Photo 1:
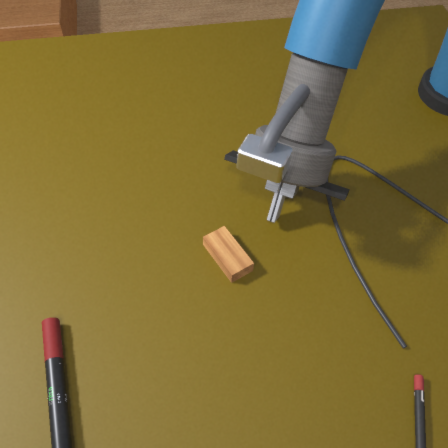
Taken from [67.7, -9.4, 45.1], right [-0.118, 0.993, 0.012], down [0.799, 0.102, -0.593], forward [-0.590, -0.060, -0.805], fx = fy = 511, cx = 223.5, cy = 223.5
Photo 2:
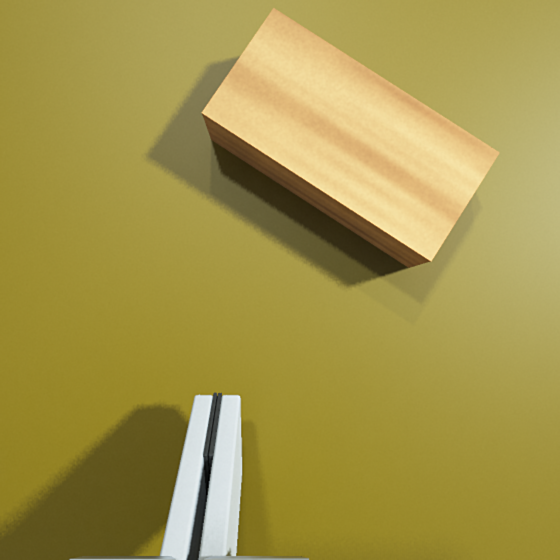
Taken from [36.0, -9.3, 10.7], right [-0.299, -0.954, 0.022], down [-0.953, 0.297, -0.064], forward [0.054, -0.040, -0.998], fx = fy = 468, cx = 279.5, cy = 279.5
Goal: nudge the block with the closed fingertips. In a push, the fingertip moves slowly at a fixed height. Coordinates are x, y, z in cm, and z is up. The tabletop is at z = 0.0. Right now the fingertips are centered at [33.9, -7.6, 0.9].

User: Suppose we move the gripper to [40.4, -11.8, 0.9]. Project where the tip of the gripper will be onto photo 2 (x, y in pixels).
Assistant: [321, 82]

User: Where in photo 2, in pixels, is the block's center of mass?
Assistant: [345, 145]

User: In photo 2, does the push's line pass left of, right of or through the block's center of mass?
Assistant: Left of it

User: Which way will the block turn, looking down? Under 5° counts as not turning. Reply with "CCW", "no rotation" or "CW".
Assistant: CW

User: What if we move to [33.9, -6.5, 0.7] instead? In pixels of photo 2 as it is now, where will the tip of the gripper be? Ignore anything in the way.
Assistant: [173, 445]

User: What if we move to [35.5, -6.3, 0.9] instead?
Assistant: [141, 375]
